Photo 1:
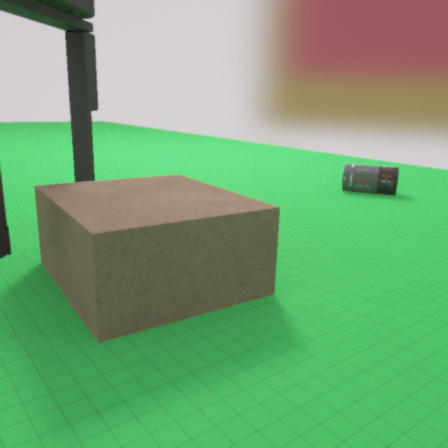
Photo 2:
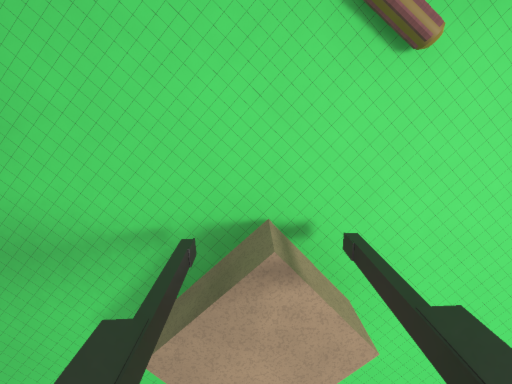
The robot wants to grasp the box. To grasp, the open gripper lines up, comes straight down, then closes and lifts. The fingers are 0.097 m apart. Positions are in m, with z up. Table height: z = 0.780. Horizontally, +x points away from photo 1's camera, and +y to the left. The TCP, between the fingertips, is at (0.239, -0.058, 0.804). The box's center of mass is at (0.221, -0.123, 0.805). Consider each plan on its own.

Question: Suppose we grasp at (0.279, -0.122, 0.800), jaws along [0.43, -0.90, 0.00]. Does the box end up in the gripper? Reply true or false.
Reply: false

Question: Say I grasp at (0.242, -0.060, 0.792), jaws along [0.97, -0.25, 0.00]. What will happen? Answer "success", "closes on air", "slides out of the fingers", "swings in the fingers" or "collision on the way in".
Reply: slides out of the fingers
